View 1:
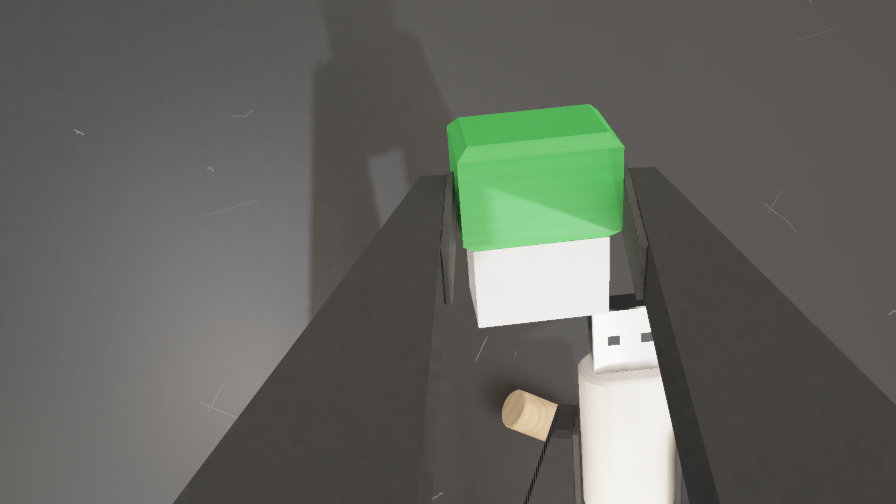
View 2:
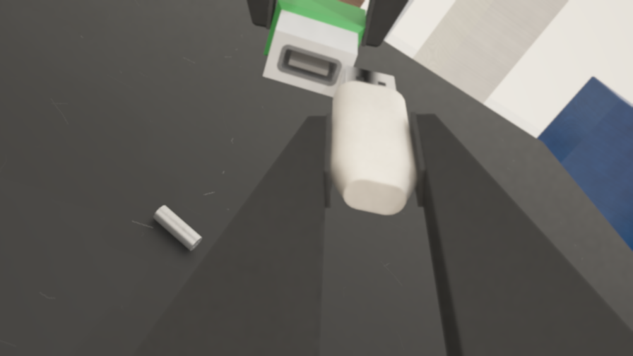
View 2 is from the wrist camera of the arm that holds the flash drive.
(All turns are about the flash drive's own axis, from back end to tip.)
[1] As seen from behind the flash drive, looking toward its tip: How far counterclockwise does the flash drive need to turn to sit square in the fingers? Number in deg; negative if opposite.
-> 15.8
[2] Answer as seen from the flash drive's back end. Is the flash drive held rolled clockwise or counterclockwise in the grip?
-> Clockwise
